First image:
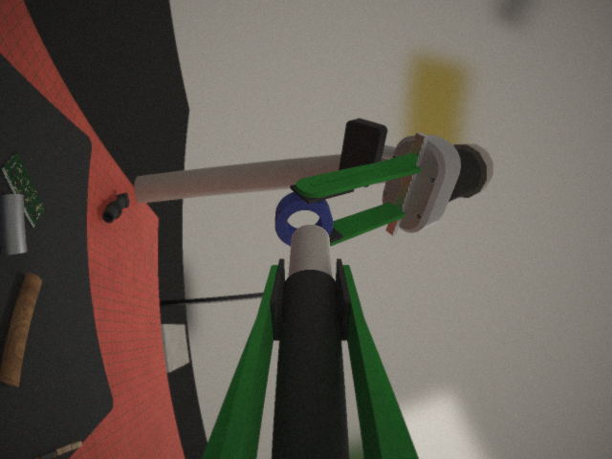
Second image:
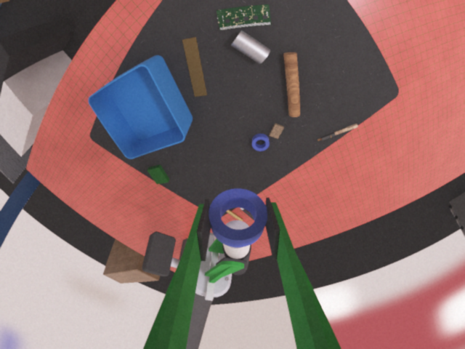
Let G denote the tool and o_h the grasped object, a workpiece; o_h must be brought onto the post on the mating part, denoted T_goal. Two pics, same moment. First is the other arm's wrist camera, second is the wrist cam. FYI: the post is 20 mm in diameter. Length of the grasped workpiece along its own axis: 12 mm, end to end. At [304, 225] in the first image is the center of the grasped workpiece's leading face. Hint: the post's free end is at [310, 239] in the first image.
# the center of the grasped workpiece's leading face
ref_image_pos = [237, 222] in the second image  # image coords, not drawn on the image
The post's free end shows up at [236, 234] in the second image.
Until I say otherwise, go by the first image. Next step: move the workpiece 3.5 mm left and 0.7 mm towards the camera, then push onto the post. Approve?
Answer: Not yet. That move goes the wrong way. Swing the workpiece's back end 5° right and 2° towards the camera, pivoting on its leading end. Shift the workpiece 3.5 mm right and 0.7 mm towards the camera. Then slide it straight on.
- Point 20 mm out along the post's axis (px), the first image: [310, 218]
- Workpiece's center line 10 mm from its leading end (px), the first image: [303, 216]
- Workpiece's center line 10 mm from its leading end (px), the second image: [238, 214]
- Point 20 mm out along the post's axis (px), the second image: [235, 223]
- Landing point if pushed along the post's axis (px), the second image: [237, 229]
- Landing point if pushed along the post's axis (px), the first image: [303, 240]
